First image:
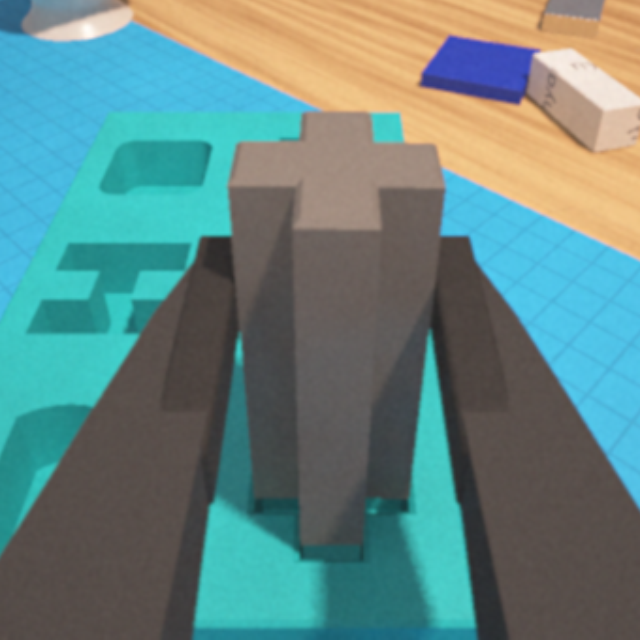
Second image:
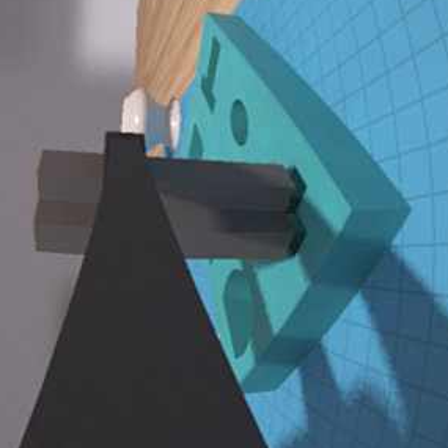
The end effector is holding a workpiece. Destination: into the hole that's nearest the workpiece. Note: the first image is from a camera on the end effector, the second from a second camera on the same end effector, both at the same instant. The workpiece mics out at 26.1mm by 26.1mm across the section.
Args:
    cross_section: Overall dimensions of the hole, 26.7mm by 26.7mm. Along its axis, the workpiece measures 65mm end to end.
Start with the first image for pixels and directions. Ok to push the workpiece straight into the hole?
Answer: Yes. It's lined up and straight, so push it straight in.
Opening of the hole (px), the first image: (331, 481)
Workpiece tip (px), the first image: (331, 475)
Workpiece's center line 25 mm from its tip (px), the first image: (333, 377)
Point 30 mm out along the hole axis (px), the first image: (331, 364)
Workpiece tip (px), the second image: (276, 212)
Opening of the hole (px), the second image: (282, 212)
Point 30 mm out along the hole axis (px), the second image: (180, 210)
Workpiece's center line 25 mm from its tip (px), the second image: (191, 210)
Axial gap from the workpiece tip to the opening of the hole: 2.0 mm
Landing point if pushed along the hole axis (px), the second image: (282, 212)
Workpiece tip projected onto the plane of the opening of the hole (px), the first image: (331, 481)

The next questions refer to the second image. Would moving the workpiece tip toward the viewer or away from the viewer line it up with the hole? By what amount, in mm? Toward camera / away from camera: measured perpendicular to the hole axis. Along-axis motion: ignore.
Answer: 0.1 mm away

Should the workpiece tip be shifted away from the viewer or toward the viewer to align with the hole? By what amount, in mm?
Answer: 0.1 mm away
